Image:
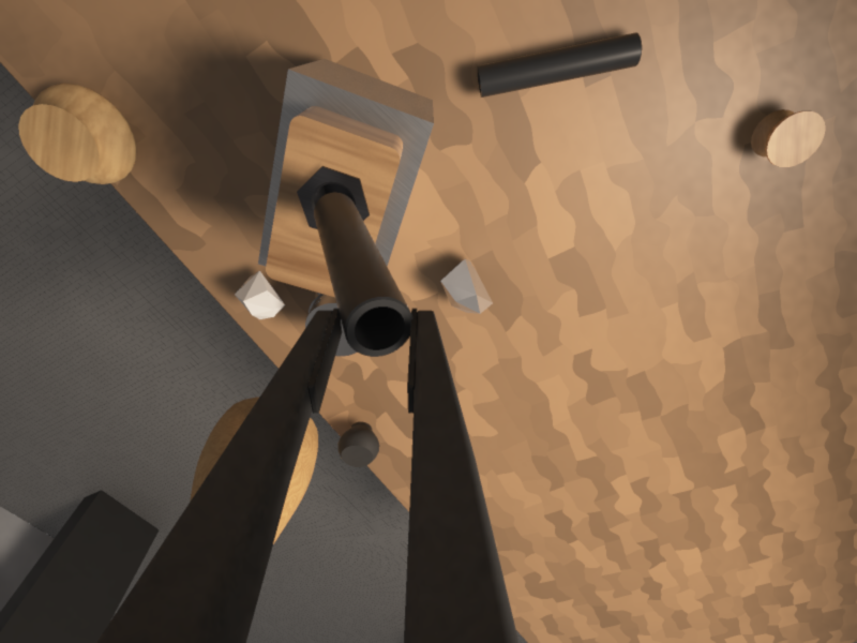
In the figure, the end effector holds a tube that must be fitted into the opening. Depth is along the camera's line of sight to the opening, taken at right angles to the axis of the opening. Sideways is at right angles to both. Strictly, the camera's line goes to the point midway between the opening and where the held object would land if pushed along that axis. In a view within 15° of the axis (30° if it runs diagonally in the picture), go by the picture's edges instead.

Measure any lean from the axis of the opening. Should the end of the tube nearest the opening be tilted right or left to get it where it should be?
right
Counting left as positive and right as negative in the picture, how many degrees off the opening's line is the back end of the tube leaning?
-14°
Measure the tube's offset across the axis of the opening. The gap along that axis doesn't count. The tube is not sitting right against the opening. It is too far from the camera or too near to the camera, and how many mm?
Too near to the camera, by 4.9 mm.
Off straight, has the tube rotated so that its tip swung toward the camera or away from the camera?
Away from the camera
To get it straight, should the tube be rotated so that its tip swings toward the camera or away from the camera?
Toward the camera
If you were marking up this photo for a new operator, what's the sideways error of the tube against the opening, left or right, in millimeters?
Right, 2.9 mm
